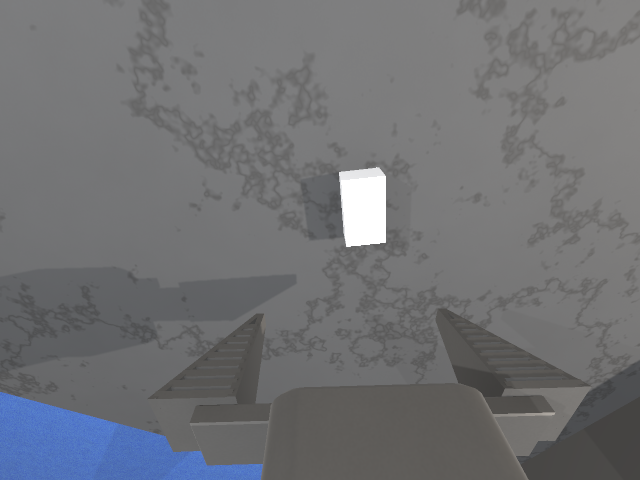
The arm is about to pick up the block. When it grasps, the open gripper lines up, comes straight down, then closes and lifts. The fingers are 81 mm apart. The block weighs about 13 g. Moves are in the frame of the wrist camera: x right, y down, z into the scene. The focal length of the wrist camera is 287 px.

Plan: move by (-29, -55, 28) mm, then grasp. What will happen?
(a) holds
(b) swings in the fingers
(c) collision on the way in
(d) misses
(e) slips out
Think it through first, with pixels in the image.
Open fingertips: (223, 208) and (366, 205)
Their height above the table: 5 mm
Way in: a finger hits the block at (368, 219).
Answer: c
